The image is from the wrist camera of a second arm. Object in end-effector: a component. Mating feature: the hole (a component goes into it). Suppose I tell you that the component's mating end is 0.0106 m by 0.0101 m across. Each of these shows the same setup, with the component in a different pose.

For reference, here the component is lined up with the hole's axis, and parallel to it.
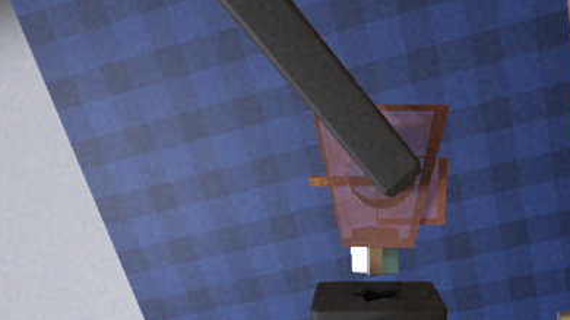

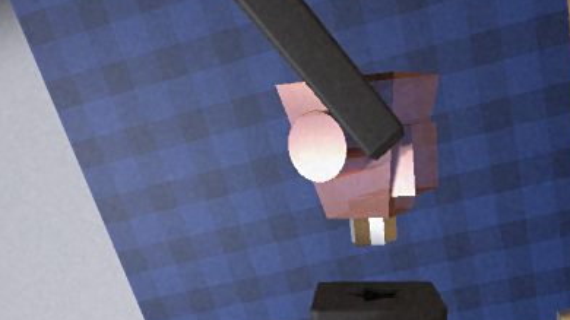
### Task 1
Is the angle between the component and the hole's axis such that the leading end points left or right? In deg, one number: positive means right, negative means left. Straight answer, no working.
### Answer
5

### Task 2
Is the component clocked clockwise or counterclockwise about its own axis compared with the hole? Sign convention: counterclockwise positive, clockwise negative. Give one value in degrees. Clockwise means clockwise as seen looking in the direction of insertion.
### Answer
-28

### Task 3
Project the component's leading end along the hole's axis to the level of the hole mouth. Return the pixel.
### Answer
(373, 289)

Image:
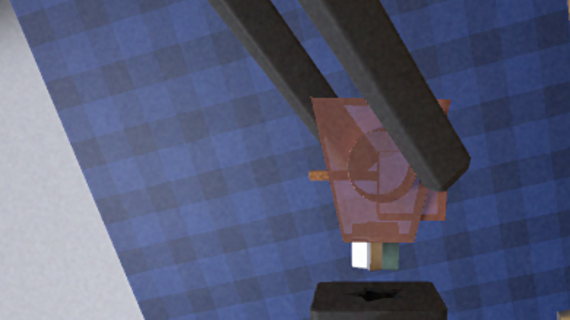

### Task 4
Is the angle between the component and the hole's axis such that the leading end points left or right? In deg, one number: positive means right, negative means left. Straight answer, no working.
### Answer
0

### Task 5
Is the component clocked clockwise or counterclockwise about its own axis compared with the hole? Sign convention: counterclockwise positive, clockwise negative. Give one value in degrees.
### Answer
0

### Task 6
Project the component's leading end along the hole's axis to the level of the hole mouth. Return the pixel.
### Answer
(377, 293)

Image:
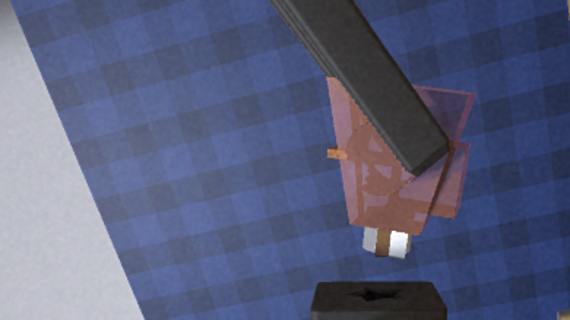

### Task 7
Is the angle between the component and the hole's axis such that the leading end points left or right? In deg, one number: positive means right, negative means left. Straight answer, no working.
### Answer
-6

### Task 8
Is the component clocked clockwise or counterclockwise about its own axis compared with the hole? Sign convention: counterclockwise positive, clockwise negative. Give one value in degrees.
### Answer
-14

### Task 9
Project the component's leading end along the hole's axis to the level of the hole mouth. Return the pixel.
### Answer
(386, 294)

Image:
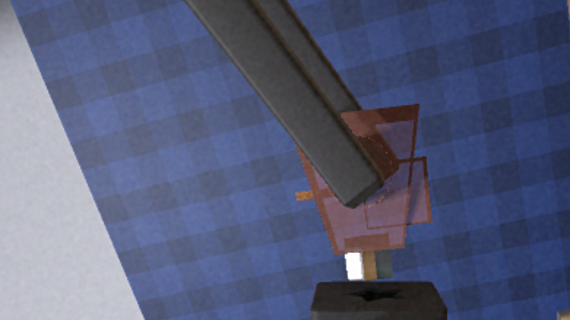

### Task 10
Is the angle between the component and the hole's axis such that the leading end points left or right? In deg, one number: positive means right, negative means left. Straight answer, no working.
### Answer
6

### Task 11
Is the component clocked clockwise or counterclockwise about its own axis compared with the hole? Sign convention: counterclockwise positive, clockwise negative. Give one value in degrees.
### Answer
-3

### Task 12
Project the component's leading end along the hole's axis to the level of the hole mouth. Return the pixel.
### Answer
(373, 292)

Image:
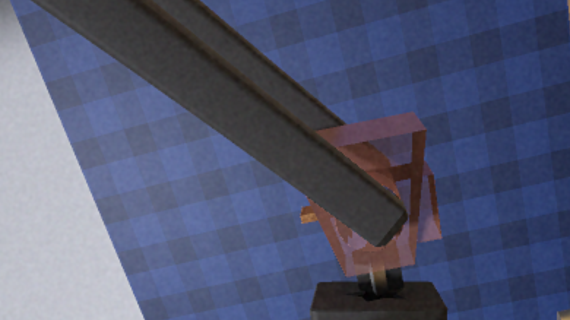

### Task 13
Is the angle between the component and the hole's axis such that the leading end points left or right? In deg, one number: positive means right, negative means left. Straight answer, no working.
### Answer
10

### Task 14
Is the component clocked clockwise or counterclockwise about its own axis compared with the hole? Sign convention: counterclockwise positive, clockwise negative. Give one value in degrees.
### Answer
0

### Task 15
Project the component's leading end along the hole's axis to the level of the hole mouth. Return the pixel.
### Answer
(383, 292)

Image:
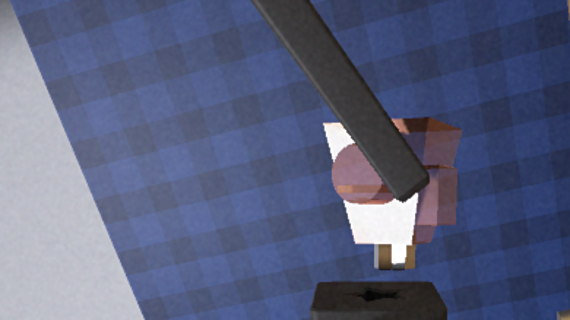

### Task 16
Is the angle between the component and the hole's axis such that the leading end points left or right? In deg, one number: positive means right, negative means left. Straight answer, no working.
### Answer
0

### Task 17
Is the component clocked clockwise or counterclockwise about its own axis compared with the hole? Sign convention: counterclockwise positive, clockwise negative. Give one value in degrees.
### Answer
-28

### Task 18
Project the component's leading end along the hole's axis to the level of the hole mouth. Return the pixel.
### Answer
(393, 277)

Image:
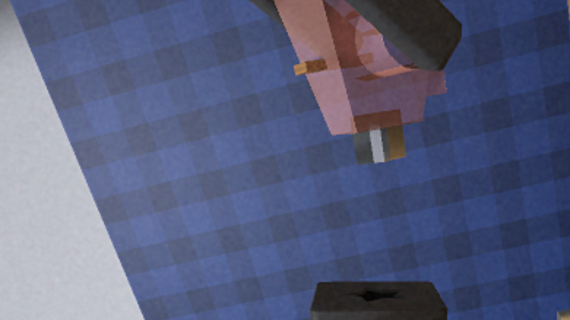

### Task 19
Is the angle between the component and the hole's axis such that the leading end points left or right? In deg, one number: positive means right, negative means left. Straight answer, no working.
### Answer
9

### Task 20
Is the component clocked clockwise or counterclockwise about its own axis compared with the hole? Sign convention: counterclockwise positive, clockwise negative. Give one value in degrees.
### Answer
24

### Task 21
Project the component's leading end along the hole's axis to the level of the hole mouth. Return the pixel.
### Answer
(379, 292)
